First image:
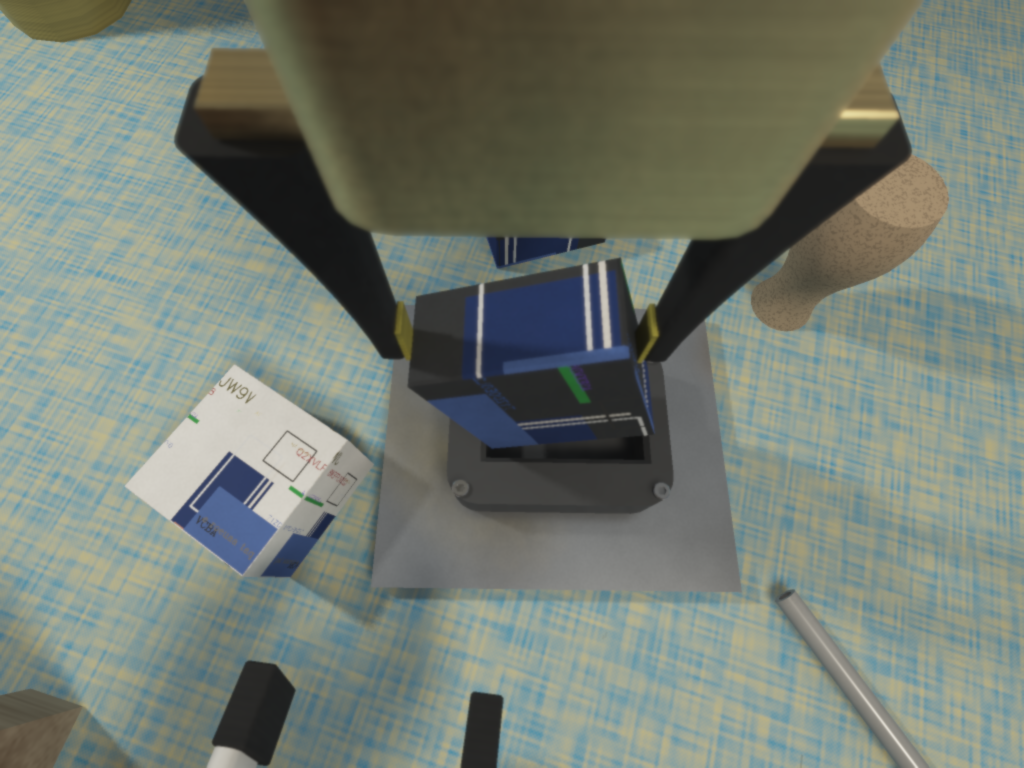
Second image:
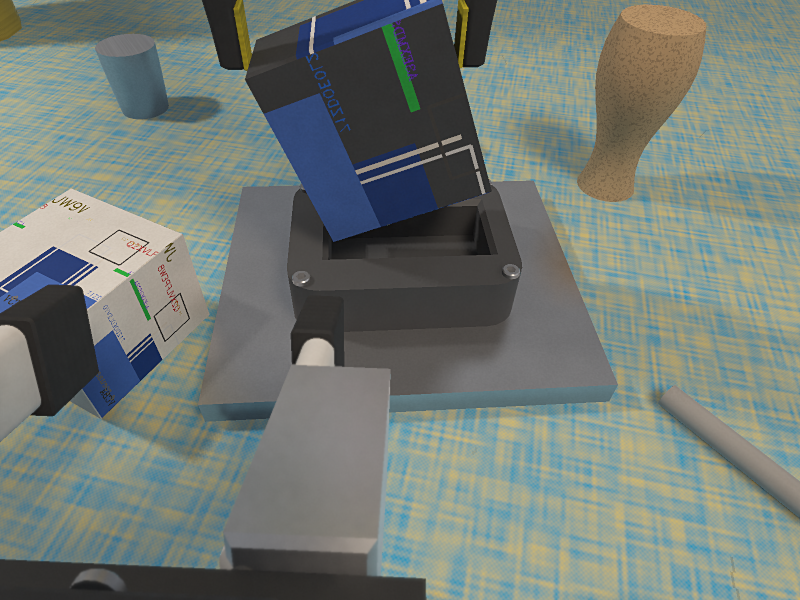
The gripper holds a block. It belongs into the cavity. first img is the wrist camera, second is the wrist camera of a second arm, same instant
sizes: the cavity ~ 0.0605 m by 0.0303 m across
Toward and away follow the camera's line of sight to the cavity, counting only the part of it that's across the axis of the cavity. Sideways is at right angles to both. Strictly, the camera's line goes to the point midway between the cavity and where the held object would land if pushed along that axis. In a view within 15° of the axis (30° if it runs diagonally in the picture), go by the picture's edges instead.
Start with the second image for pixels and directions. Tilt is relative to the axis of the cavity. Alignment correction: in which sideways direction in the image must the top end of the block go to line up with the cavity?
Right

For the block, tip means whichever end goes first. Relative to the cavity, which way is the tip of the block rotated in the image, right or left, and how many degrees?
Right, 20 degrees

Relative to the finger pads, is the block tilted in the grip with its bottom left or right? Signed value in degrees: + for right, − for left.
20

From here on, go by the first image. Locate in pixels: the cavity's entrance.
x=564, y=419

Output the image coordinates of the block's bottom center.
x=568, y=405

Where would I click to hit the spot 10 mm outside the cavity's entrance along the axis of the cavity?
x=567, y=411

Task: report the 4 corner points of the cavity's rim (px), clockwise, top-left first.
x=487, y=381, x=639, y=383, x=645, y=458, x=485, y=456

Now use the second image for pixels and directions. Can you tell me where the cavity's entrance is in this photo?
x=407, y=227

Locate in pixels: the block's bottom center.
x=408, y=196

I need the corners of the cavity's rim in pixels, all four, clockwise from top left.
x=328, y=205, x=477, y=201, x=491, y=251, x=327, y=256

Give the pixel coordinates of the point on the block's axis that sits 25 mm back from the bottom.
x=385, y=138

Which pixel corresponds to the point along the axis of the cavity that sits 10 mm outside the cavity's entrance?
x=408, y=206

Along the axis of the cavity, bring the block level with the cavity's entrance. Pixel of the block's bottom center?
x=406, y=225

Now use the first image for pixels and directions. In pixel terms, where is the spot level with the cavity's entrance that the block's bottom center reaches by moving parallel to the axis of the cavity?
x=564, y=416
